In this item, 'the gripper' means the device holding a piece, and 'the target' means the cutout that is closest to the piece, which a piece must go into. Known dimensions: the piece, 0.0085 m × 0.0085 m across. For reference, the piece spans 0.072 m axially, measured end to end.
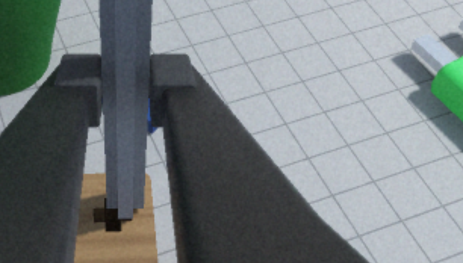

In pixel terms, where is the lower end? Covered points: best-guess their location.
(125, 203)
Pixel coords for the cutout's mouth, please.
(112, 214)
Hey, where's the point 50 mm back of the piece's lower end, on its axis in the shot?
(125, 54)
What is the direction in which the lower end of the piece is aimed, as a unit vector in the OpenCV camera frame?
[0.00, 0.65, 0.76]
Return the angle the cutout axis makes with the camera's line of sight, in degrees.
29.9°
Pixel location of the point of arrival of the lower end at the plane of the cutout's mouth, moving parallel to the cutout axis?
(125, 205)
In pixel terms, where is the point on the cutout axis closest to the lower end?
(112, 211)
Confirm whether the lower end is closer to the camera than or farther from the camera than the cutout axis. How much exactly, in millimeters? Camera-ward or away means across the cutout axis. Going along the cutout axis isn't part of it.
Farther, 2.2 mm
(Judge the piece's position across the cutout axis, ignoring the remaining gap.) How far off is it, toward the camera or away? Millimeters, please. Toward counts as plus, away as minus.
-2.2 mm
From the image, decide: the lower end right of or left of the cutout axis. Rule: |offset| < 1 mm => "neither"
Right
